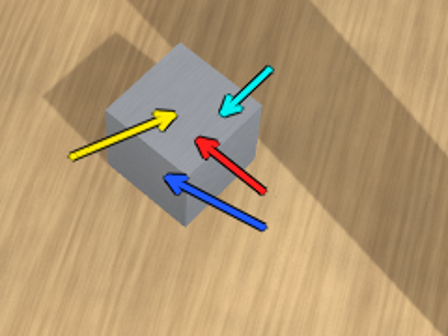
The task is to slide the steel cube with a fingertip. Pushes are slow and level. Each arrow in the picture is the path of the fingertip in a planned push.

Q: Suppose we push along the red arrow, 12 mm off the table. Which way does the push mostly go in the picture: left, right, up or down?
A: left

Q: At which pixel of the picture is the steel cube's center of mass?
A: [182, 135]

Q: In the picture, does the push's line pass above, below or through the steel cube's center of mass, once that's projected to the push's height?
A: Above it

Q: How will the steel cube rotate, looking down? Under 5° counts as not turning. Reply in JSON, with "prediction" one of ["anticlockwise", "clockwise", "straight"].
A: {"prediction": "anticlockwise"}
